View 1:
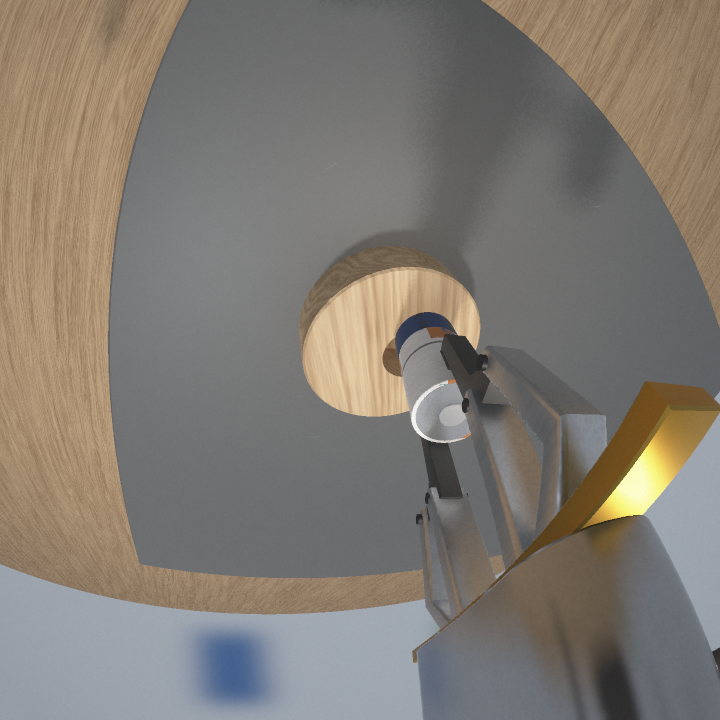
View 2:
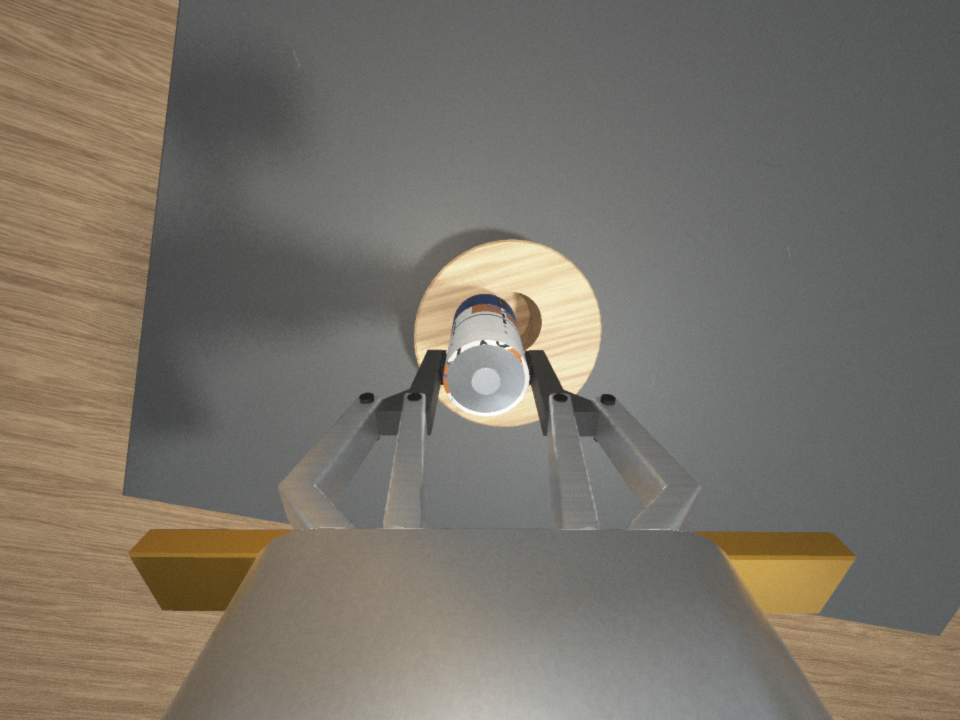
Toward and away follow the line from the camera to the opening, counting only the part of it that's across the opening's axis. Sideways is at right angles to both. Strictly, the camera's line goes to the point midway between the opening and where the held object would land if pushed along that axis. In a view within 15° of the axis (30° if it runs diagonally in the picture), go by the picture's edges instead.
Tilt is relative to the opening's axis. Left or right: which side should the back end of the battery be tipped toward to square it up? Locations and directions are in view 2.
Right
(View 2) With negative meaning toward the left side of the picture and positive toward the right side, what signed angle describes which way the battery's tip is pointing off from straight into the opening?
+6.6°
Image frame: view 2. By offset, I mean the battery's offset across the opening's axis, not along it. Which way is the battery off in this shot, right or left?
It's off to the left.
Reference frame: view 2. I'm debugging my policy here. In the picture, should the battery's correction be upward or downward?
Downward
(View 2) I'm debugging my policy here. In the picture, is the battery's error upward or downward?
Upward
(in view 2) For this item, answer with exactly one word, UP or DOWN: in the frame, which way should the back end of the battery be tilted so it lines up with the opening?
UP
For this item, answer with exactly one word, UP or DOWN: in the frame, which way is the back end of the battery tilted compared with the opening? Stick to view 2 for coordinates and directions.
DOWN
